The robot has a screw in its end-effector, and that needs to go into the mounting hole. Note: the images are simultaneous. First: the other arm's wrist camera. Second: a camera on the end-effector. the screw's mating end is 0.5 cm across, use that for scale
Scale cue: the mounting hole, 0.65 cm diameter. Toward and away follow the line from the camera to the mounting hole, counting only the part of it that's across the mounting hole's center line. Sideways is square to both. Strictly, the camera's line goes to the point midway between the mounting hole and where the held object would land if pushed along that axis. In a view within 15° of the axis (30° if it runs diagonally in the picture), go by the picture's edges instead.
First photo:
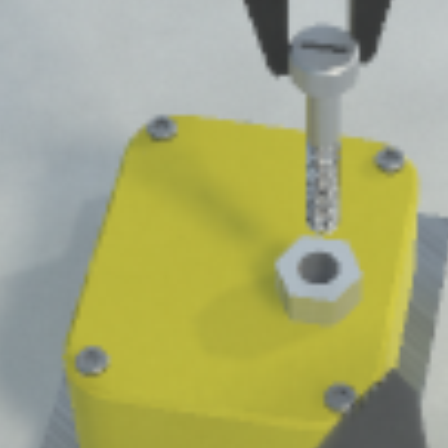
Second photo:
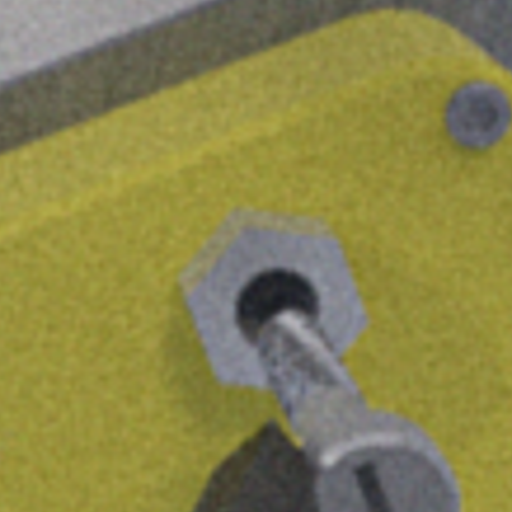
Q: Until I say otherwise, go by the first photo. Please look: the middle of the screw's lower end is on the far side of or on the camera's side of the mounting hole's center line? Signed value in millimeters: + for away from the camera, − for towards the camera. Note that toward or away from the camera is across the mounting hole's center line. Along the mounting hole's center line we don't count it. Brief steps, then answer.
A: The first photo: leading end at (322, 222), mounting hole at (318, 268)
The second photo: leading end at (291, 344), mounting hole at (277, 310)
Let g be the gap along the axis, d the offset away from the first photo's camera, and s the offset to the right in the first photo
s ≈ 0.6 mm
In the first photo it looks 6.9 mm out along the axis: 0.62 g + 0.79 d = 6.9
In the second photo it looks -0.3 mm across the axis (right is positive): -1.0 d - 0.05 s = -0.3
Solving: g = 10.8 mm, d = 0.3 mm
So: 0.3

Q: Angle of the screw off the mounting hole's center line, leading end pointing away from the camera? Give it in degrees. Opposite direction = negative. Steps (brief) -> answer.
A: If it were straight, the screw would be seen about 40° from end-on
It's seen about 40° from end-on
Its tail end leans 40 - 40 = 0°
So: 0
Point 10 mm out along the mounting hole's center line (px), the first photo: (318, 226)
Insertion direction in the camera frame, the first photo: [-0.01, 0.57, 0.82]
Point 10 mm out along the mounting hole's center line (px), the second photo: (296, 346)
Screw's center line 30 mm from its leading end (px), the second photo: (361, 477)
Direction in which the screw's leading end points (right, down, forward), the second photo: [-0.07, -0.27, 0.96]
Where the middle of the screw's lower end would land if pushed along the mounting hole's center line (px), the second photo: (270, 305)
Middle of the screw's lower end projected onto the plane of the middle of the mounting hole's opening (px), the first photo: (322, 266)
